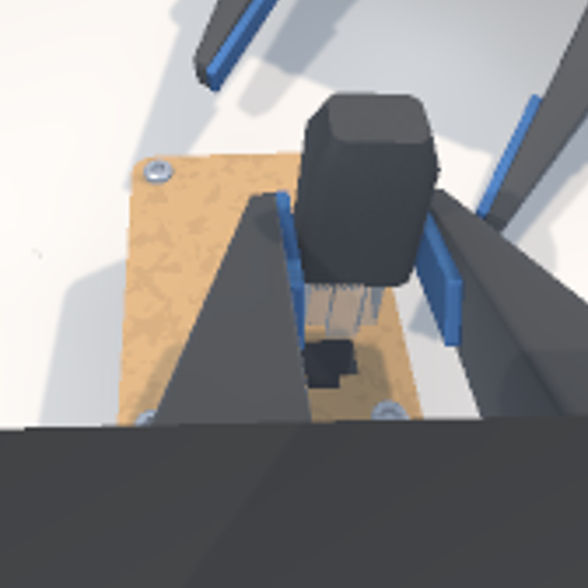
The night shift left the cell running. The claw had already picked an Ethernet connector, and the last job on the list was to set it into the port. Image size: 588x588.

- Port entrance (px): (319, 358)
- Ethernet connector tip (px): (337, 308)
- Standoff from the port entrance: 6.7 mm
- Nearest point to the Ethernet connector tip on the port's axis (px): (322, 331)
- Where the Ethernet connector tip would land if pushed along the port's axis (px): (335, 335)

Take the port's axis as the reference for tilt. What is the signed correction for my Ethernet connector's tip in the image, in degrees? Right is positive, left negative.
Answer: 4°

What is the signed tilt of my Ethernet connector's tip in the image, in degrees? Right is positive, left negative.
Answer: -4°

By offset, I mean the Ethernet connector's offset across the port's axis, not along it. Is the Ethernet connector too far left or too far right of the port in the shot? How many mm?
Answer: Right, 2.3 mm

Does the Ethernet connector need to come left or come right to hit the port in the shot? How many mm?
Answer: Left, 2.3 mm

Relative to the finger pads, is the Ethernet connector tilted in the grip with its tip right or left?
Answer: Left

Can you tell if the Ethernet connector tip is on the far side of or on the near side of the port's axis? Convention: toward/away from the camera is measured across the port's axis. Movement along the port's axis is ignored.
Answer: Far side

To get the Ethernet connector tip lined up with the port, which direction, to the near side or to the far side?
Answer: Near side

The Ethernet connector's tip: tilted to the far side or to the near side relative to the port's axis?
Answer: Far side

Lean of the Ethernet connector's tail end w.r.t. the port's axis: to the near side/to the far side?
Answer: Near side
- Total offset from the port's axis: 5.5 mm
